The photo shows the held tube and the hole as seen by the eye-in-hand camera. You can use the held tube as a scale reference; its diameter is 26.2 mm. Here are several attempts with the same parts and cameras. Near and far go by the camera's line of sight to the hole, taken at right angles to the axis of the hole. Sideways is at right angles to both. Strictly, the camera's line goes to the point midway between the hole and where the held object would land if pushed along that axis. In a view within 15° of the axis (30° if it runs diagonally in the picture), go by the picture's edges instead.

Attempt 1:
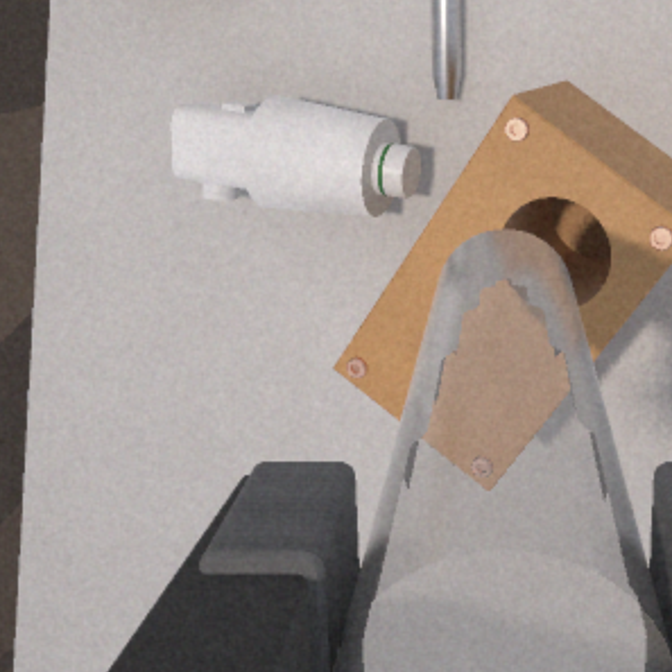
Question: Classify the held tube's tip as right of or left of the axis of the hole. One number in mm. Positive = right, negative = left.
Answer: 0.4
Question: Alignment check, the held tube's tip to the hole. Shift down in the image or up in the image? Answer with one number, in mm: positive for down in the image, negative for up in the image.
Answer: 1.9
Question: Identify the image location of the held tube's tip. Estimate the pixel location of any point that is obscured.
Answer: (504, 294)
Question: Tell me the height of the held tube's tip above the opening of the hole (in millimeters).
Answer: 41.2 mm

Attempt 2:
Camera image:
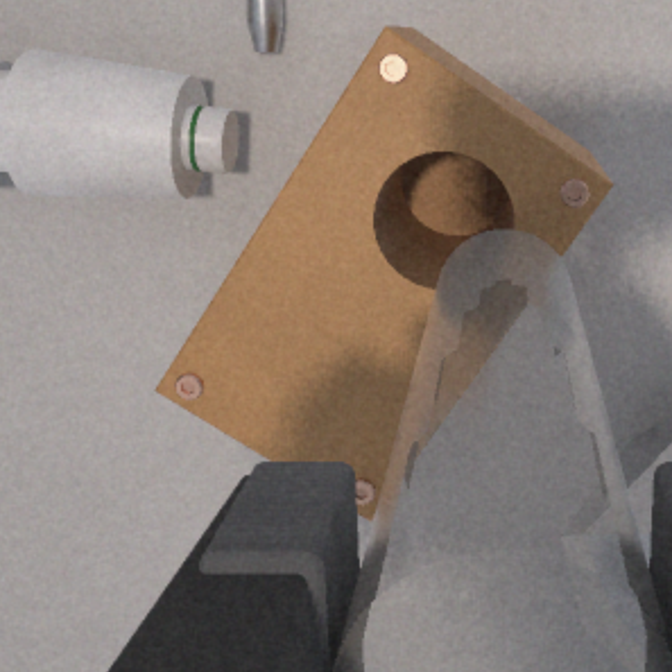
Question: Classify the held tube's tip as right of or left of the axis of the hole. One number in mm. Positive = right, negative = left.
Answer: 11.7
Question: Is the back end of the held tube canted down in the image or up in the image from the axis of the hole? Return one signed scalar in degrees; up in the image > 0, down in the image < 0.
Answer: 0
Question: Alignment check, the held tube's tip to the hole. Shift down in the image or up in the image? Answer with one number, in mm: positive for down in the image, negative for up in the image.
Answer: -13.6
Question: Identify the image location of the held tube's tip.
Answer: (504, 294)
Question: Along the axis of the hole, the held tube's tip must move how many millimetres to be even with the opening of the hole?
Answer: Hard to tell when looking along the axis: roughly 0 to 14 mm. A look from the side would settle it.

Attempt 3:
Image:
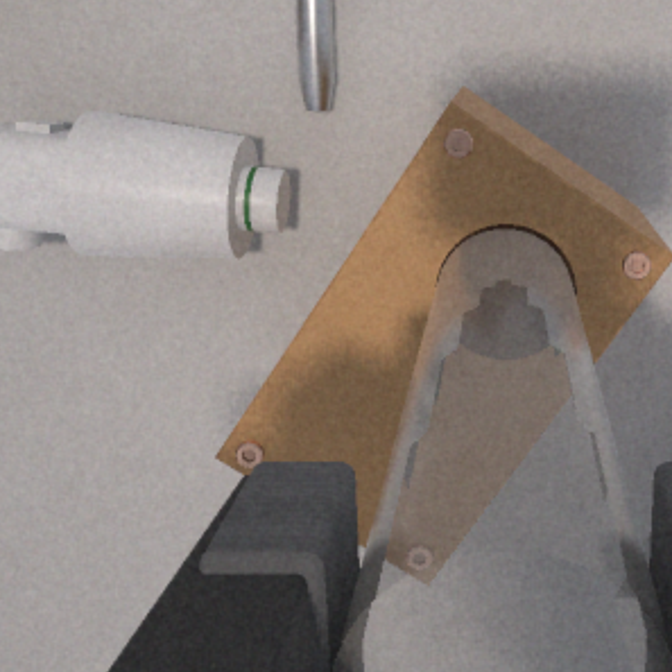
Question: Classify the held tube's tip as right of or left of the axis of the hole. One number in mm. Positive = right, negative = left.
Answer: -0.3
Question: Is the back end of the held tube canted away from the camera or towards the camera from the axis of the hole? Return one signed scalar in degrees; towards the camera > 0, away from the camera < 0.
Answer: 0
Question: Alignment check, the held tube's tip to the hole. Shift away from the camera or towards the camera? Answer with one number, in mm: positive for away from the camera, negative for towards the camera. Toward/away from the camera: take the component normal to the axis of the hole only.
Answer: -0.2
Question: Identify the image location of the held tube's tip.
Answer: (504, 294)
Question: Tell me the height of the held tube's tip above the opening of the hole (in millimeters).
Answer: 0.2 mm

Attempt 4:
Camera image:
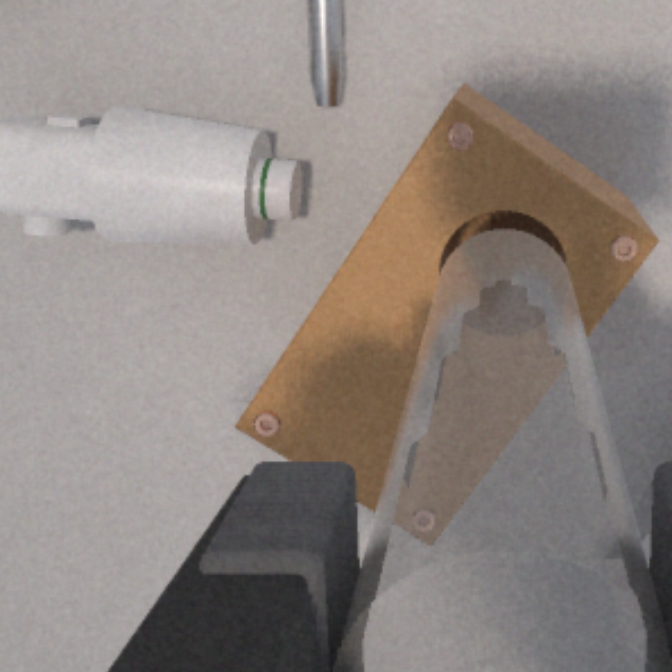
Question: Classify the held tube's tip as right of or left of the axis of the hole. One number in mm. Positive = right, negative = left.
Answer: 0.2
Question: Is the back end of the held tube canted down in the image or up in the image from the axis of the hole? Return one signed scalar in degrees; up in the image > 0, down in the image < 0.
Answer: 0
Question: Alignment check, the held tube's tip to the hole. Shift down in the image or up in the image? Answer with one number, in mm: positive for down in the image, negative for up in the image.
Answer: 0.2
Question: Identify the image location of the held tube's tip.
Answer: (504, 294)
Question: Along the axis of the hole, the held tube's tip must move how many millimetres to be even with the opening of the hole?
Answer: Hard to tell when looking along the axis: roughly 7 to 28 mm. A look from the side would settle it.

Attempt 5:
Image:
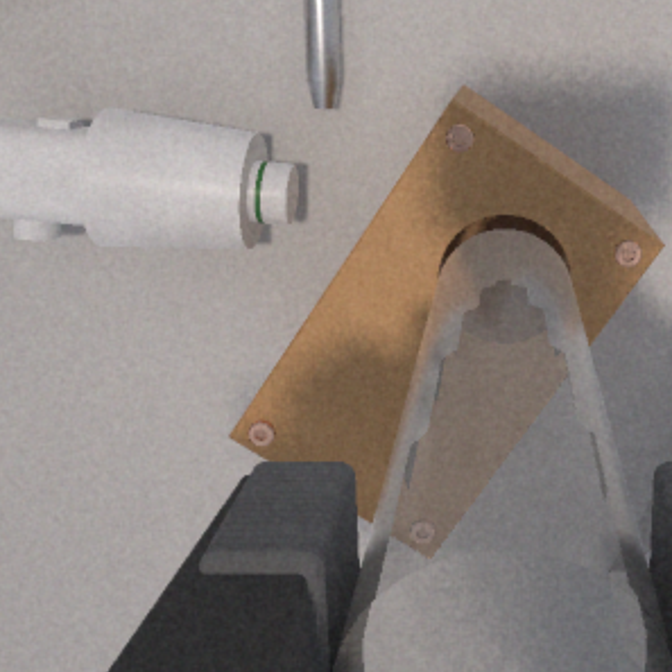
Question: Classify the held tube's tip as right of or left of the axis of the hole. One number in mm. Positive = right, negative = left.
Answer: 0.0
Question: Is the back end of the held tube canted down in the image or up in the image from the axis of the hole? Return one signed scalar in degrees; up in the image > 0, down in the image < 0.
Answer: 0
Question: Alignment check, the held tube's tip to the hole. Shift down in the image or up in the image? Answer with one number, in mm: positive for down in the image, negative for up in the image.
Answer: 0.0
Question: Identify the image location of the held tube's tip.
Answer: (504, 294)
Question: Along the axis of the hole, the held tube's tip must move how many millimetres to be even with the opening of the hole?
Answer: Hard to tell when looking along the axis: roughly 2 to 22 mm. A look from the side would settle it.

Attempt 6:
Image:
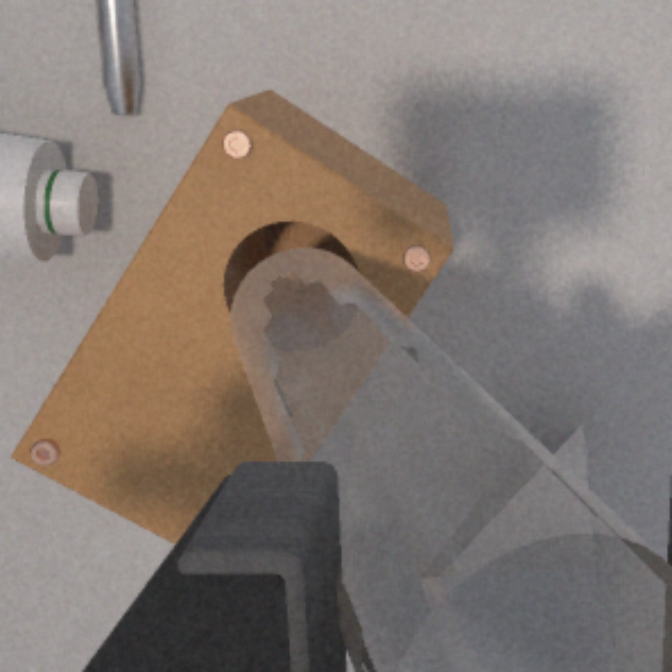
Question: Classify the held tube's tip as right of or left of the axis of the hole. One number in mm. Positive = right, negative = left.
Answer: 3.8
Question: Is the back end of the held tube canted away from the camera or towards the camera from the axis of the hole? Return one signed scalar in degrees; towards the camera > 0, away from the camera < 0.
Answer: 8
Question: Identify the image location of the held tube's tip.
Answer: (302, 315)
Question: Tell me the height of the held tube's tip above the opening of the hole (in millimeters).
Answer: 14.7 mm
